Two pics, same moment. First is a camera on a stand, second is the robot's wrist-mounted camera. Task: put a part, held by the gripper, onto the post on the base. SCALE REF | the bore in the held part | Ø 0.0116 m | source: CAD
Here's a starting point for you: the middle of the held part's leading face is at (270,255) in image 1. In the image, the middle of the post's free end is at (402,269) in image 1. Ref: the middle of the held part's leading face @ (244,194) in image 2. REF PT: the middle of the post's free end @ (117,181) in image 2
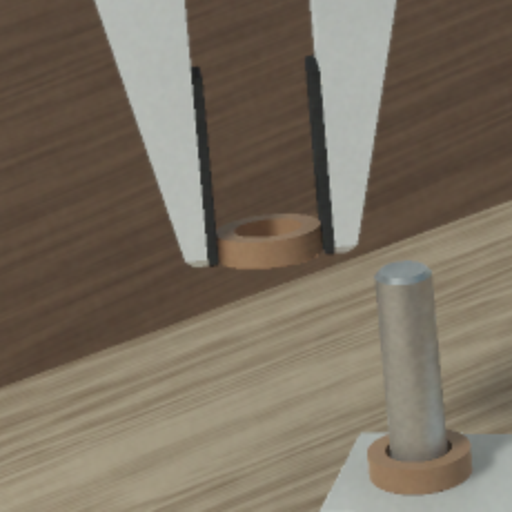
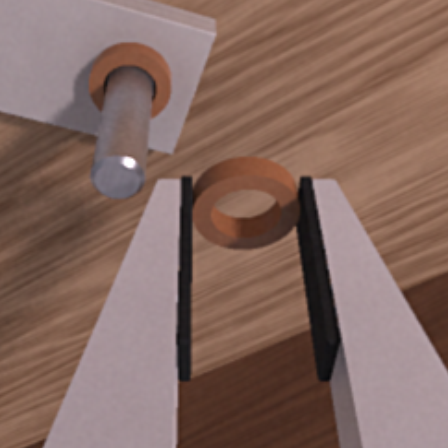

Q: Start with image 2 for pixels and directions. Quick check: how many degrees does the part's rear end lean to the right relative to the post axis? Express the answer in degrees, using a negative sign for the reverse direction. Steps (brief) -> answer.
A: Leading end at (244,194)
10 mm back along its center line: (248,238)
If it were straight, that would be at (248,233)
The difference has a component of 0.4 px to the right
At about 6.24 px/mm, that's 0.4 / 6.24 = 0.1 mm
Its rear end leans asin(0.1 / 10) = 1° that way, so its leading end points to the left
=> 1
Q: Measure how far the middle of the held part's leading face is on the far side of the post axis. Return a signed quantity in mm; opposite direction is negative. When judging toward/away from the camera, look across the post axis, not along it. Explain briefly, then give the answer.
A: Image 2: leading end at (244,194), post at (117,181)
Image 1: leading end at (270,255), post at (402,269)
Let g be the gap along the axis, d the offset away from image 2's camera, and s the offset to the right in image 2
s ≈ 22.2 mm
In image 2 it looks -0.6 mm out along the axis: 0.62 g + 0.78 d - 0.12 s = -0.6
In image 1 it looks 4.3 mm out along the axis: 0.93 g + 0.35 d - 0.02 s = 4.3
Solving: g = 5.9 mm, d = -2.0 mm
=> -2.0
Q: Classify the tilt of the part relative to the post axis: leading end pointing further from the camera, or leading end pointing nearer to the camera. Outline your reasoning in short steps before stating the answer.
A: If it were straight, the part would be seen about 39° from end-on
It's seen about 45° from end-on
Its rear end leans 45 - 39 = 6° further from the camera, so its leading end points nearer to the camera
=> Nearer
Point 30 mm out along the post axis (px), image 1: (387,102)
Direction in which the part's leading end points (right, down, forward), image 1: [0.10, 0.99, 0.13]
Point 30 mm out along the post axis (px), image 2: (99,309)
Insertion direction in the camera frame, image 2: [-0.01, -0.61, 0.80]
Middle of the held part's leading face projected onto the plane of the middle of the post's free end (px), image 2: (242,174)
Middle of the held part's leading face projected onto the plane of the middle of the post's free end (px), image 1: (273,287)
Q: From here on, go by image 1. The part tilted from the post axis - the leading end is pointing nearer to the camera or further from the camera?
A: Nearer
